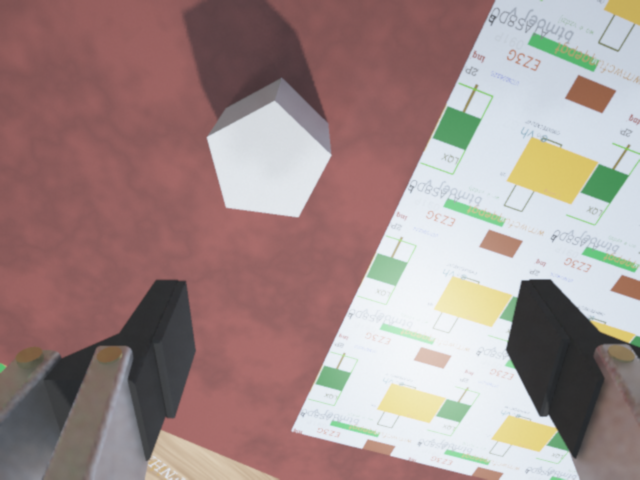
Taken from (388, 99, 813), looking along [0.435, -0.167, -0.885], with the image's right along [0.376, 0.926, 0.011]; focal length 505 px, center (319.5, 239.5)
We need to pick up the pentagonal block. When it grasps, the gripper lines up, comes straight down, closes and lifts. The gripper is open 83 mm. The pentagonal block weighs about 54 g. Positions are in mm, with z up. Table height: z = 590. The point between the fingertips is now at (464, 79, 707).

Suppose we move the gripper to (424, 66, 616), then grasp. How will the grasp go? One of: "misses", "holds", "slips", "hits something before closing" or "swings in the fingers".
holds
